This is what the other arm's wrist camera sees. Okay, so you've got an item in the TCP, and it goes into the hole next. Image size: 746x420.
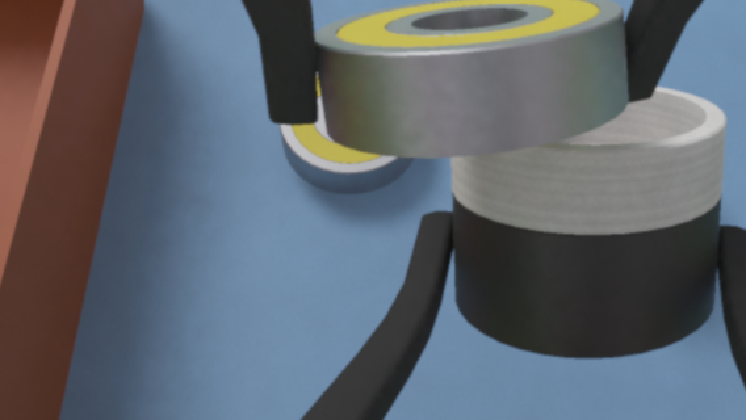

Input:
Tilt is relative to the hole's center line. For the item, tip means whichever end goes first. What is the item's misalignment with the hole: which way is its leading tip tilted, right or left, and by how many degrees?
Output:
Right, 5 degrees
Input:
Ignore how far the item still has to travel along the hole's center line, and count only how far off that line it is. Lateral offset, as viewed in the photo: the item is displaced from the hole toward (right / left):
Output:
Left
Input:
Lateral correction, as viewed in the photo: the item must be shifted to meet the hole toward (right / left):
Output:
Right
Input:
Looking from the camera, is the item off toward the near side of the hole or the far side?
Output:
Near side
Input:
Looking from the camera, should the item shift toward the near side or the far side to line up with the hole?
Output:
Far side
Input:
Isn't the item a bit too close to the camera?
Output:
Yes
